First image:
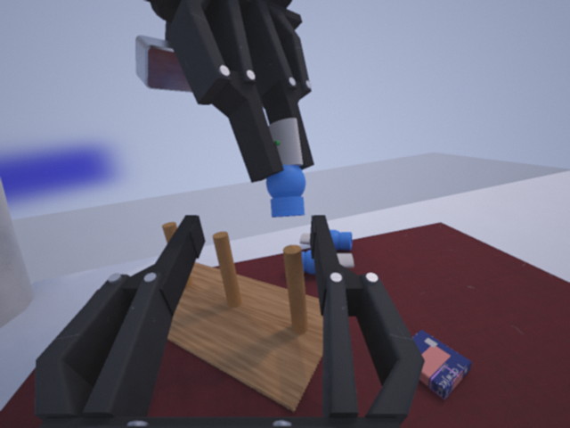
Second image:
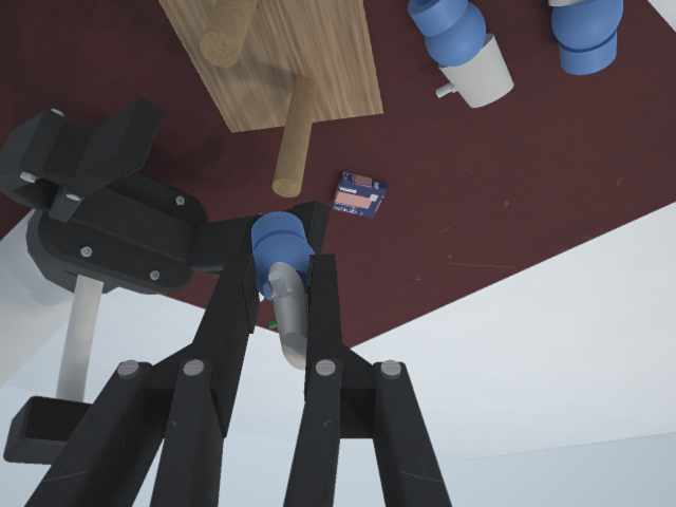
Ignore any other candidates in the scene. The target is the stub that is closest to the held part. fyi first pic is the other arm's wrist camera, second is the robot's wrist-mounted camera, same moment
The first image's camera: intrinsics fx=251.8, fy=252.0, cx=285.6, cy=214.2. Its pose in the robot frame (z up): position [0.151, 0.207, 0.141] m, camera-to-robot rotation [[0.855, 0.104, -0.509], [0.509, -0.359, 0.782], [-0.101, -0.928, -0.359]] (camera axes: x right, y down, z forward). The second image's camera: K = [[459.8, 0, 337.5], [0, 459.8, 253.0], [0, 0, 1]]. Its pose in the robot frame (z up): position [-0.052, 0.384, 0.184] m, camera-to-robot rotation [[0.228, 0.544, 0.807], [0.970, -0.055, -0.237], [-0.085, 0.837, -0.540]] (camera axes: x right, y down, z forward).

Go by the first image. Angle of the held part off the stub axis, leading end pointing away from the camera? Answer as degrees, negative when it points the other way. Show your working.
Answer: If it were straight, the held part would be seen about 69° from end-on
It's seen about 90° from end-on
Its rear end leans 90 - 69 = 21° farther from the camera, so its leading end points closer to the camera
=> -21
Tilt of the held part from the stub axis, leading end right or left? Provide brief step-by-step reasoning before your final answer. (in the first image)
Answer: Leading end at (288,216)
50 mm back along its center line: (282,131)
If it were straight, that would be at (278,125)
The difference has a component of 3.3 px right
At about 1.82 px/mm, that's 3.3 / 1.82 = 1.8 mm
Its rear end leans asin(1.8 / 50) = 2° that way, so its leading end points left
=> left
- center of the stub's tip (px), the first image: (292,249)
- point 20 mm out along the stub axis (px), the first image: (288,218)
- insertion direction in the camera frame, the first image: [0.10, 0.93, 0.36]
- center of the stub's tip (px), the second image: (286,188)
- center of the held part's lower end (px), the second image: (277,232)
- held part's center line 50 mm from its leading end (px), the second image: (296,339)
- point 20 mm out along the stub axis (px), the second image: (278,228)
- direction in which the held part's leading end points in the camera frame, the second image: [-0.21, -0.67, 0.72]
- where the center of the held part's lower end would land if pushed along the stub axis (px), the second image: (286,187)
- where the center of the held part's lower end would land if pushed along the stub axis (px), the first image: (291,249)
